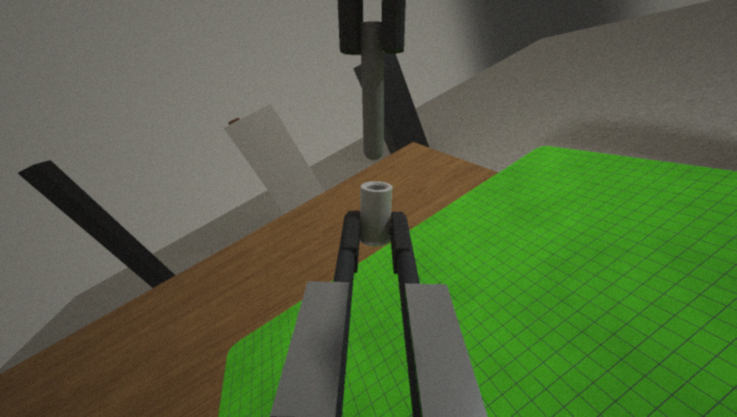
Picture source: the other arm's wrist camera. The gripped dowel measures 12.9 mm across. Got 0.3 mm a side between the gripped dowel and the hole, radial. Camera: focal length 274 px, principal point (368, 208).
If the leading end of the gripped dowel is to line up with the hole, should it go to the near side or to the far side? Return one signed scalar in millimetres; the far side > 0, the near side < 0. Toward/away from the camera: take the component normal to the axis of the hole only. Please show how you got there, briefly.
Tip at (373, 159), hole at (376, 186)
Gap along the axis ≈ 16.7 mm
Pushed straight in, it lands at (373, 184)
Its miss has a component of 1.8 px to the far side
Scale that way ≈ 0.47 px/mm
Offset = 1.8 / 0.47 = 3.8 mm
Final answer: -3.8
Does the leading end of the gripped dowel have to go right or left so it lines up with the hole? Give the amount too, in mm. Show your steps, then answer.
Tip at (373, 159), hole at (376, 186)
Gap along the axis ≈ 16.7 mm
Pushed straight in, it lands at (373, 184)
Its miss has a component of 3.4 px left
Scale that way ≈ 1.49 px/mm
Offset = 3.4 / 1.49 = 2.3 mm
Final answer: 2.3 mm right
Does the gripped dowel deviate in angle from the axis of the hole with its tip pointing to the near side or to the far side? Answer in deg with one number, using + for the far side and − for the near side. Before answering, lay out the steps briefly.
If it were straight, the gripped dowel would be seen about 77° from end-on
It's seen about 76° from end-on
Its back end leans 77 - 76 = 1° to the near side, so its tip points to the far side
Final answer: 1
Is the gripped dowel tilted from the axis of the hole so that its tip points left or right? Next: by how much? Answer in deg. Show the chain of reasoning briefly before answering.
Tip at (373, 159)
50 mm back along its center line: (372, 74)
If it were straight, that would be at (375, 74)
The difference has a component of 3.1 px left
At about 1.72 px/mm, that's 3.1 / 1.72 = 1.8 mm
Its back end leans asin(1.8 / 50) = 2° that way, so its tip points right
Final answer: 2° right
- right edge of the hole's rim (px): (386, 186)
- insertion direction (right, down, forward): [-0.02, 0.92, 0.39]
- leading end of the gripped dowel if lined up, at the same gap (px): (377, 161)
